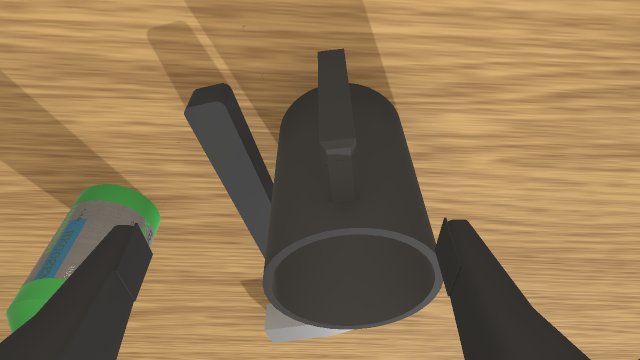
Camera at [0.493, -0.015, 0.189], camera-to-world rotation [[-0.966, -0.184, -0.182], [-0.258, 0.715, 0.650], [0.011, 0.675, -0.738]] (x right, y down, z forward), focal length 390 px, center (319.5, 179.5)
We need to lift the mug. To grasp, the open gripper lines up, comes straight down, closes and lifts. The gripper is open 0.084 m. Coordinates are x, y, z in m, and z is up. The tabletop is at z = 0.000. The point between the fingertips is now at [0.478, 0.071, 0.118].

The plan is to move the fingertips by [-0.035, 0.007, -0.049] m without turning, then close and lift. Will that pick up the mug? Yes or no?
Yes

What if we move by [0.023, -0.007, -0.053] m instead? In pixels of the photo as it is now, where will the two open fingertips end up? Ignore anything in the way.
[125, 102] and [356, 98]

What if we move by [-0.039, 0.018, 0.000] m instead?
[268, 290] and [519, 286]
